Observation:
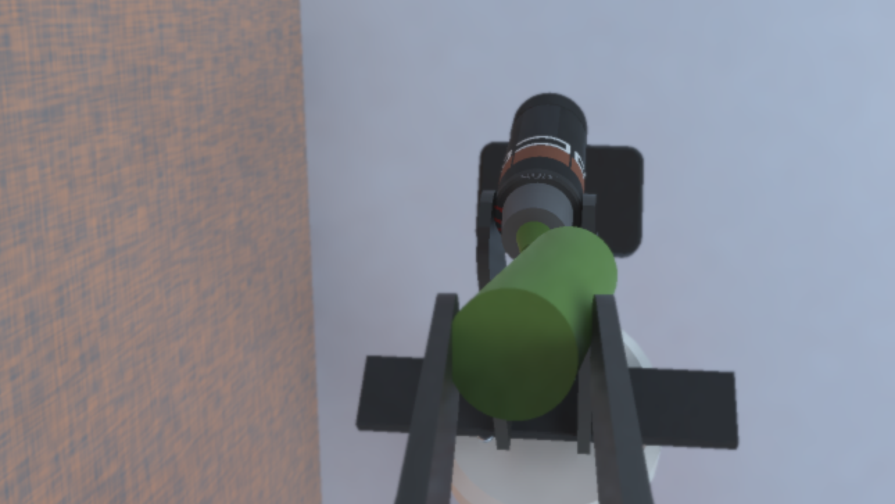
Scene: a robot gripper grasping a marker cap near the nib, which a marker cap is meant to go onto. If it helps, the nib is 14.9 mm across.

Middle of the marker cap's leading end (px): (569, 274)
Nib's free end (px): (532, 254)
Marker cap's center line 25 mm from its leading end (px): (547, 304)
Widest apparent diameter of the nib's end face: 23 px
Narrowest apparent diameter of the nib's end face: 20 px
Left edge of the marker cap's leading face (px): (522, 267)
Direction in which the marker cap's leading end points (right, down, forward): [0.19, -0.08, 0.98]
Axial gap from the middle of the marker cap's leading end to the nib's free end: 8.6 mm
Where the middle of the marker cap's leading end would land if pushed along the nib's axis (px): (571, 252)
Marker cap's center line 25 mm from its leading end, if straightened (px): (564, 349)
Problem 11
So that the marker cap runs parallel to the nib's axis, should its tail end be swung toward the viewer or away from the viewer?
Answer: Away
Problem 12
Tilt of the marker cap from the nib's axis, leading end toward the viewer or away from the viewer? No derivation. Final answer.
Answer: Away
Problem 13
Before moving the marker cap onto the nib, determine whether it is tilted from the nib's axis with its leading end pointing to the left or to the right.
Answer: Right
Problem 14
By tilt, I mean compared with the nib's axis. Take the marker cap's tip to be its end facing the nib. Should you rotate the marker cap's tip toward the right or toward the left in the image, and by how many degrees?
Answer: Toward the left, 8°
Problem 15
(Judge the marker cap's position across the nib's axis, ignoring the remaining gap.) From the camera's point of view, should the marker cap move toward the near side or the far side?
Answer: Toward the far side.
